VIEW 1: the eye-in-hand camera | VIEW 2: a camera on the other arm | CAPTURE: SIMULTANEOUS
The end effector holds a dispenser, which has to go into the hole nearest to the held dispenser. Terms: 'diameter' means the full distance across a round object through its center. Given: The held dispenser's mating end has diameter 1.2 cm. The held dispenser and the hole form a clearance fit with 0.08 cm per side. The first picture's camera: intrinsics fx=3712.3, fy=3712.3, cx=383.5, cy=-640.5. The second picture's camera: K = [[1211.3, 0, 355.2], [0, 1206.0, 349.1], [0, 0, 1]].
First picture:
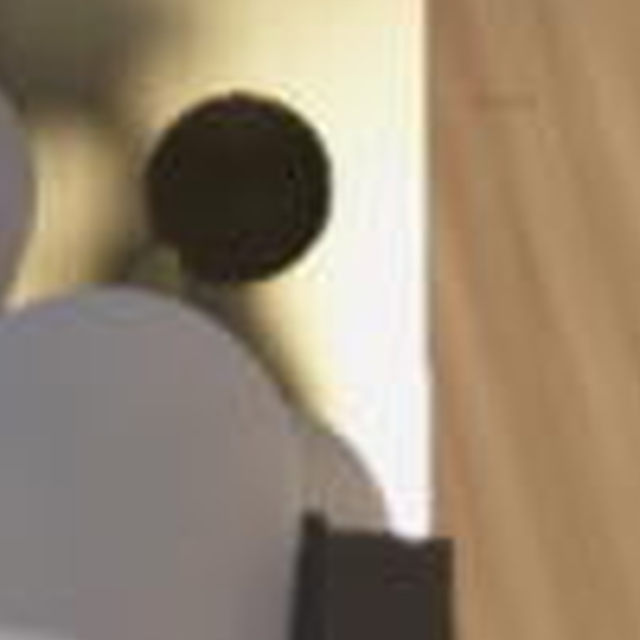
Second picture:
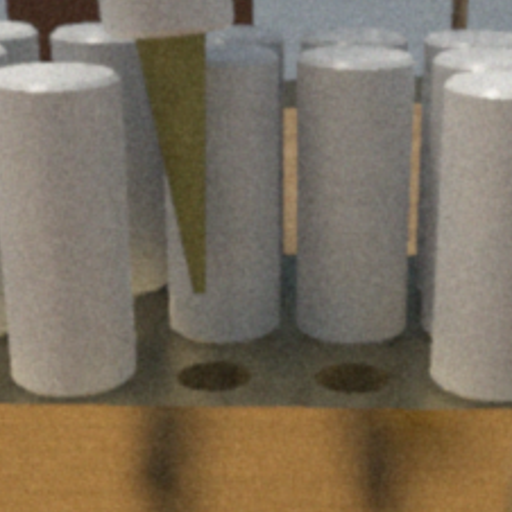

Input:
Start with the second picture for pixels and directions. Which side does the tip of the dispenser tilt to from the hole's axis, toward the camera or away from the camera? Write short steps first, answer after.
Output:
If it were straight, the dispenser would be seen about 70° from end-on
It's seen about 73° from end-on
Its back end leans 73 - 70 = 3° away from the camera, so its tip points toward the camera
So: Toward
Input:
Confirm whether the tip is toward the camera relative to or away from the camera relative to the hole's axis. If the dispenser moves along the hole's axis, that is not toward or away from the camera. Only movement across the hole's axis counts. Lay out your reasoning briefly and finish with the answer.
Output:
Tip at (199, 292), hole at (214, 376)
Gap along the axis ≈ 14.1 mm
Pushed straight in, it lands at (202, 364)
Its miss has a component of 12.0 px away from the camera
Scale that way ≈ 2.19 px/mm
Offset = 12.0 / 2.19 = 5.5 mm
So: Away
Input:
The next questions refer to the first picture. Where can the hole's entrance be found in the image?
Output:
(240, 188)
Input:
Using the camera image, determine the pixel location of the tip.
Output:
(161, 263)
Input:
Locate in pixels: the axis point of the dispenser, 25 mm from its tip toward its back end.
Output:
(132, 371)
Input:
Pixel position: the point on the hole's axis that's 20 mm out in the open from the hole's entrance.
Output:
(239, 235)
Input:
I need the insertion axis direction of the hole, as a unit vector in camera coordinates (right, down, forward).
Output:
[-0.04, 0.07, 1.00]
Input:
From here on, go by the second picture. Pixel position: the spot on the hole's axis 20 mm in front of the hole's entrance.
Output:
(211, 271)
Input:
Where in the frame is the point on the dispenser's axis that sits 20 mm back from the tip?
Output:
(187, 183)
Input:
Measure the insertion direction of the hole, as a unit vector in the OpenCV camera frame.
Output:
[-0.02, 0.92, 0.38]
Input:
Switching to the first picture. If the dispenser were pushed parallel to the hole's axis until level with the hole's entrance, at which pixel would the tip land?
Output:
(166, 228)
